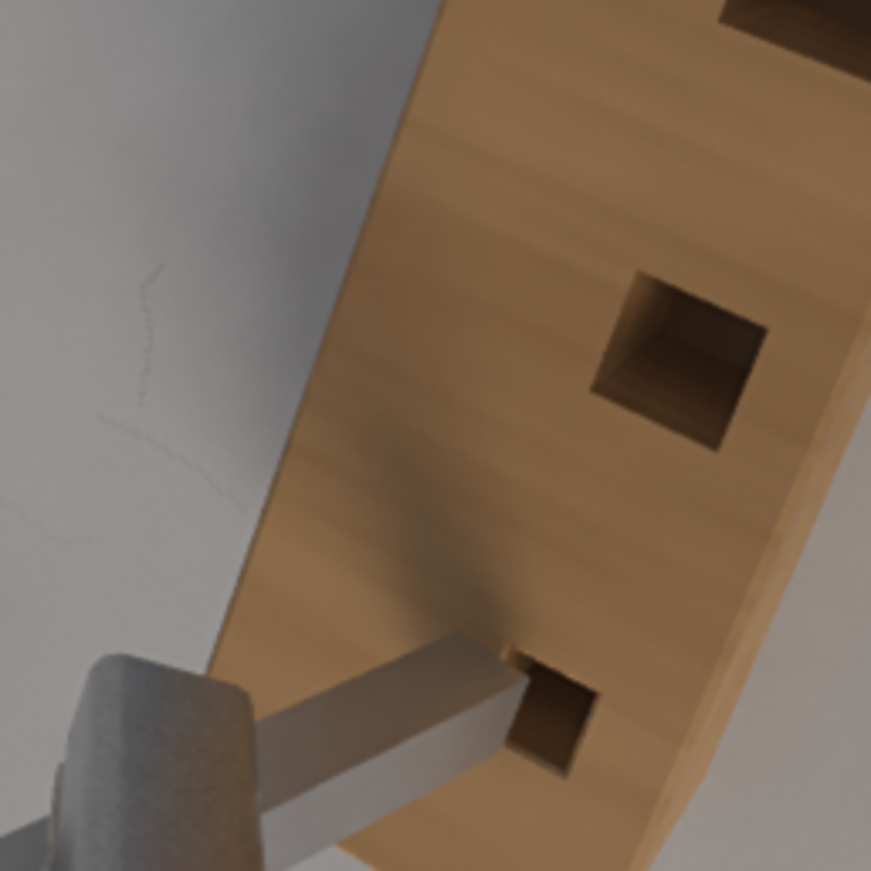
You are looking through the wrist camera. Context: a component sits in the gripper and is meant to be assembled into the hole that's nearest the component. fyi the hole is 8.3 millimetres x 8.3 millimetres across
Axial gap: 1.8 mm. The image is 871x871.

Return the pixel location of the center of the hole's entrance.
(536, 710)

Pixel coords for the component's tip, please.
(480, 690)

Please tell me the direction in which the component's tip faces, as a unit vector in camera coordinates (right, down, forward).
[0.61, -0.03, 0.79]

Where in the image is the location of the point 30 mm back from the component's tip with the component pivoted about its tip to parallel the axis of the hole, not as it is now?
(349, 835)

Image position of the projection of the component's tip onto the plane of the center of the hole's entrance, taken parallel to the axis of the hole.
(487, 682)

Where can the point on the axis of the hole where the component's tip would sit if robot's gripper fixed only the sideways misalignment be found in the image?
(530, 718)

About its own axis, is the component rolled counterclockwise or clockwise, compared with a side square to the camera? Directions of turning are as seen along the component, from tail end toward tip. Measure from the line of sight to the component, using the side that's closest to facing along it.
counterclockwise

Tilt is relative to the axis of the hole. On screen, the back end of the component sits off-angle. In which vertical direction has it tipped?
Up

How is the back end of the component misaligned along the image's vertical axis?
Tilted up

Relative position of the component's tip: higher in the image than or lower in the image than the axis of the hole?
higher

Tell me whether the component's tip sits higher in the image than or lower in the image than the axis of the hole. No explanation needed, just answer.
higher

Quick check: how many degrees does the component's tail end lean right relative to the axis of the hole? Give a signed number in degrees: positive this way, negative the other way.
-11

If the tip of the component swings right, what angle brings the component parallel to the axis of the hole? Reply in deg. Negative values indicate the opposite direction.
-11

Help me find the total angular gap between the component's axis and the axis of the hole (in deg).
12°
